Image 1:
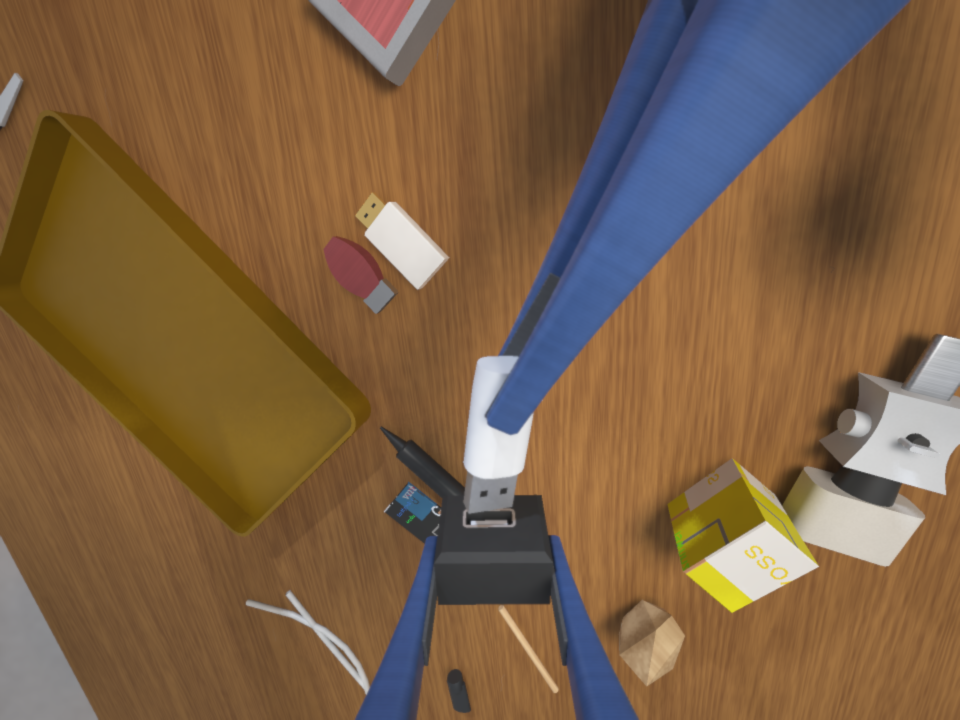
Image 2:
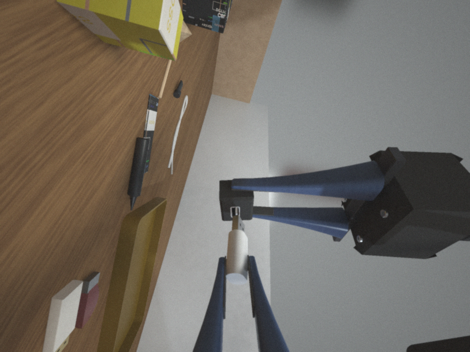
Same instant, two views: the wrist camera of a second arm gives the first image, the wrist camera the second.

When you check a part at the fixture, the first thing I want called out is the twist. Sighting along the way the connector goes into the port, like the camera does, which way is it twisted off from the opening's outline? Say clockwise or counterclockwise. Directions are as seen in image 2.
counterclockwise
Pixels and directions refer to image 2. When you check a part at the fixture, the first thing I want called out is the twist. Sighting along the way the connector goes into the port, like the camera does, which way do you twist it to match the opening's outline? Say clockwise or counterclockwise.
clockwise
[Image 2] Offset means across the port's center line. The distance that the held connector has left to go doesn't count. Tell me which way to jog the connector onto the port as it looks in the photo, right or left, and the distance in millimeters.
Left, 2.2 millimeters
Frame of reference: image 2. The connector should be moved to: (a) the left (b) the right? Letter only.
a
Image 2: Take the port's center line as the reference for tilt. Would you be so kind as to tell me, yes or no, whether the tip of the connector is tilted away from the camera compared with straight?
Yes
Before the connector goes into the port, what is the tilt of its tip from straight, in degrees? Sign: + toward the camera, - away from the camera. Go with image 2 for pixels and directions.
-8°
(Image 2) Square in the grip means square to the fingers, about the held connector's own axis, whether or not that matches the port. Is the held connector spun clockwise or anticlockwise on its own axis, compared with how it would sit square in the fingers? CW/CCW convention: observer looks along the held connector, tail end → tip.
Anticlockwise
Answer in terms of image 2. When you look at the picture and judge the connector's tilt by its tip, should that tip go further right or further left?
The tip should go further left.
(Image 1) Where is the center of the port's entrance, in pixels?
(489, 517)
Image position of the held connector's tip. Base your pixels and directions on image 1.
(487, 504)
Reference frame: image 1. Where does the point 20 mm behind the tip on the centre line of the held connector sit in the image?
(497, 437)
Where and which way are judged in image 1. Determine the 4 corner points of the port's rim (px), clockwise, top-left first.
(466, 511), (511, 510), (513, 524), (465, 525)
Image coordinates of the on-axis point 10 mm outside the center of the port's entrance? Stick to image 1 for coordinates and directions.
(488, 488)
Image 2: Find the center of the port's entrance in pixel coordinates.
(235, 212)
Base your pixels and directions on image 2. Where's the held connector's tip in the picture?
(238, 220)
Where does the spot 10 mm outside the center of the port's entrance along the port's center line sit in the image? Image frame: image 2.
(235, 225)
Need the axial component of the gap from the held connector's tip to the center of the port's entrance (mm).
6.7
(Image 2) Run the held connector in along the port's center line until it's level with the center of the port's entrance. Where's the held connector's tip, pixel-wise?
(238, 212)
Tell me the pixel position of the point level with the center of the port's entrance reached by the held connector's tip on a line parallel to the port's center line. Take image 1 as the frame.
(488, 524)
